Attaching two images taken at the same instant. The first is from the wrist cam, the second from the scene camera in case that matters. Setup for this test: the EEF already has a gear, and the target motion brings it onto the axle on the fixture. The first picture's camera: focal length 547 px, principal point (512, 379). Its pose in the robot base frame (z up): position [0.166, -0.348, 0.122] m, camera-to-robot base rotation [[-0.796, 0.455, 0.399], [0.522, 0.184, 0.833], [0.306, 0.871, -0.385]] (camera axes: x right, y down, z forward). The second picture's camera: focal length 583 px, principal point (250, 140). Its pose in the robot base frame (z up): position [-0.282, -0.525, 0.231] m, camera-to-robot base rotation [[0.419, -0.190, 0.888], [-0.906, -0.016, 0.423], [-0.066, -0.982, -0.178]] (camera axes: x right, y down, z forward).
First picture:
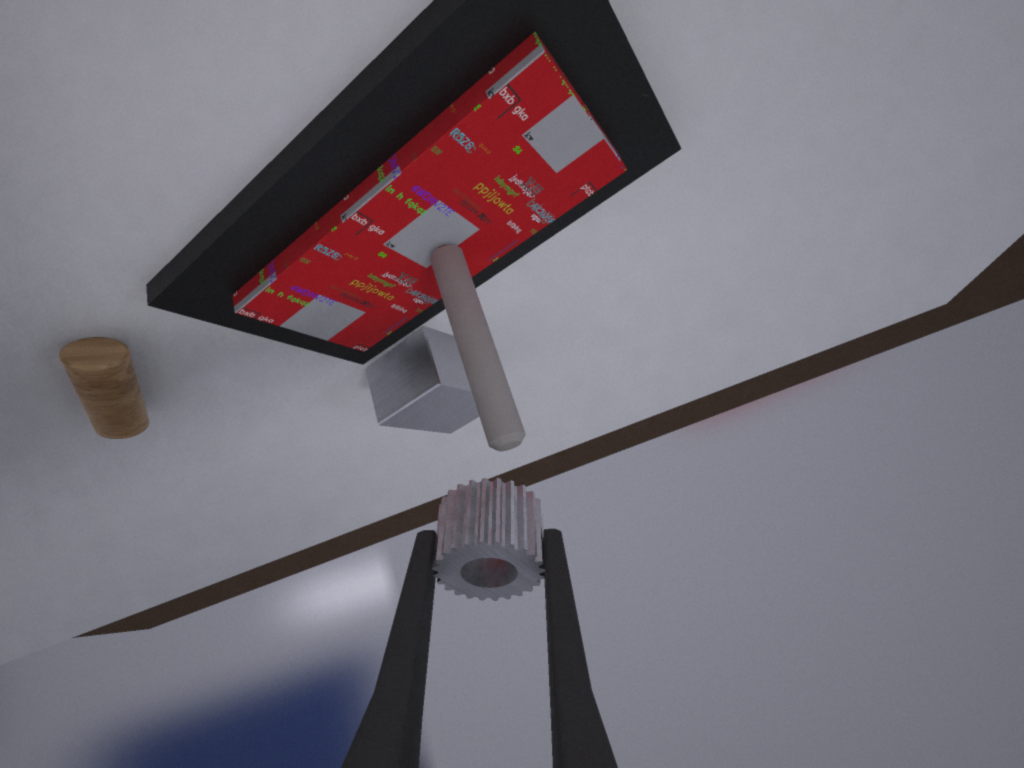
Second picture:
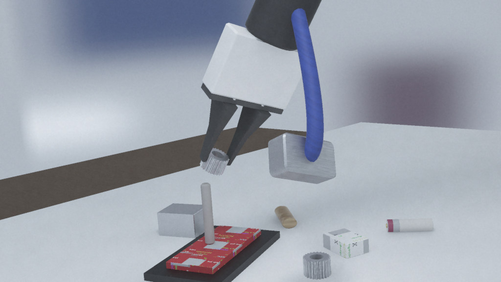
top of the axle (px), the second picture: (205, 183)
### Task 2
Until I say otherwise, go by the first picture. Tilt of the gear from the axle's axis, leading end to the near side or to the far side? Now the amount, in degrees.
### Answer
far side, 27.0°
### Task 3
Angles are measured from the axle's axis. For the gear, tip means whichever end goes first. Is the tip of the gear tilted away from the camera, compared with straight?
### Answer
Yes
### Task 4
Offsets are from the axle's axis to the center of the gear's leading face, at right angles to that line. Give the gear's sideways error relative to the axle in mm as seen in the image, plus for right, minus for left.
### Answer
-9.6 mm
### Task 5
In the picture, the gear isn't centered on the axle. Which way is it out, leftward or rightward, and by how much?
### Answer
Leftward, 9.6 mm
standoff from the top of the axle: 14.4 mm
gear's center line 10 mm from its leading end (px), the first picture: (489, 544)
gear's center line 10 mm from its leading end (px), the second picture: (215, 160)
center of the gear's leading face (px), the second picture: (211, 168)
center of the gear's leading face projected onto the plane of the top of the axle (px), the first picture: (475, 458)
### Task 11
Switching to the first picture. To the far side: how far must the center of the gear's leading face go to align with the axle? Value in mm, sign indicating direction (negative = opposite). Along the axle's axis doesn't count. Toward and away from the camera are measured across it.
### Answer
-1.1
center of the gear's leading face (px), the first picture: (491, 510)
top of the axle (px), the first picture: (509, 446)
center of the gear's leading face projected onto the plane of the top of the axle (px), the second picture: (212, 181)
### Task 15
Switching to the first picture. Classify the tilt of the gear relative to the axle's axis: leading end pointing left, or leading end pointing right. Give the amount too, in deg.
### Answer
right, 14.5°
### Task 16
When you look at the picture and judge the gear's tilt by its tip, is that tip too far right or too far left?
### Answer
The tip is too far right.
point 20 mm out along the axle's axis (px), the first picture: (533, 518)
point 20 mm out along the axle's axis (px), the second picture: (203, 164)
